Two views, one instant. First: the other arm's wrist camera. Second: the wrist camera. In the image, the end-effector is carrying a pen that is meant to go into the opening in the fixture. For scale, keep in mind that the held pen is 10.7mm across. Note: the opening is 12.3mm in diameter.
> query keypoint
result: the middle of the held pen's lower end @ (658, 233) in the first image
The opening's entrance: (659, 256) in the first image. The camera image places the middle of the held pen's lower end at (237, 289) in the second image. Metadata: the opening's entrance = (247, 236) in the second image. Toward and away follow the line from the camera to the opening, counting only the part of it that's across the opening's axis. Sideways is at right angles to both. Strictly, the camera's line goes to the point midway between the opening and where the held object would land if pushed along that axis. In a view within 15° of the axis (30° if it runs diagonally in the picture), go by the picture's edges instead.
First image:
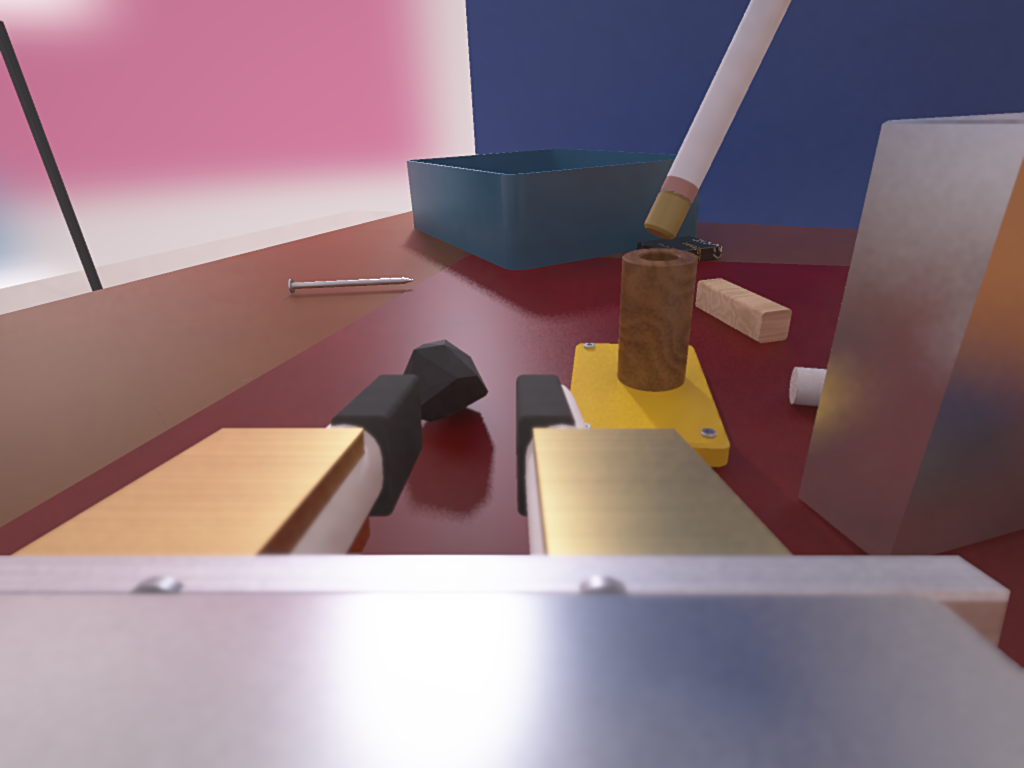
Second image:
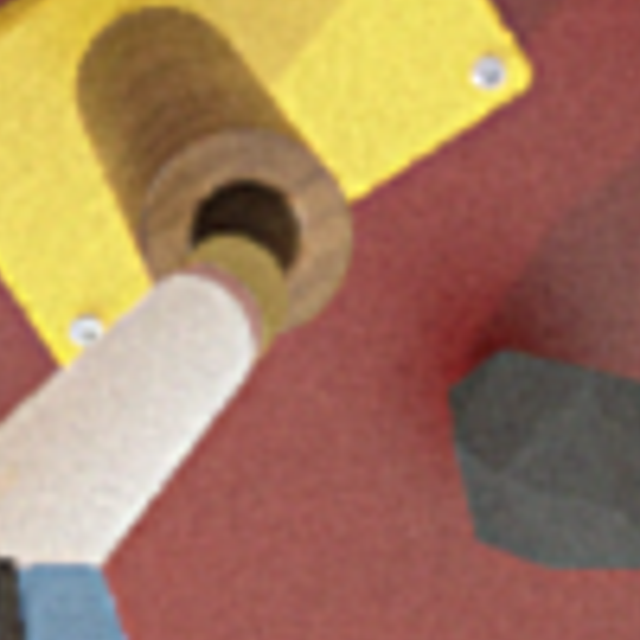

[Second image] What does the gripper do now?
Tilt the pen's tail end 19.3° right and 24.2° farther from the camera, pivoting on its leading end. Move the pen 3.6 mm right and 0.9 mm closer to the camera. Then push it straight in.
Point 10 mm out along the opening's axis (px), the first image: (661, 224)
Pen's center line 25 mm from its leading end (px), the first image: (694, 158)
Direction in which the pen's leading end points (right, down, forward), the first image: [-0.41, 0.90, 0.17]
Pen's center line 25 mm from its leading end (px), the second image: (170, 361)
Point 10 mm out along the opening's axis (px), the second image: (274, 282)
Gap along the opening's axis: 6.3 mm
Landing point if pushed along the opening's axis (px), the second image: (221, 259)
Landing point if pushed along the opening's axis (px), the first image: (656, 253)
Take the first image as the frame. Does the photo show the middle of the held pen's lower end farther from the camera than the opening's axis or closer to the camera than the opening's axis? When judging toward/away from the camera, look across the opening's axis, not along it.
Farther
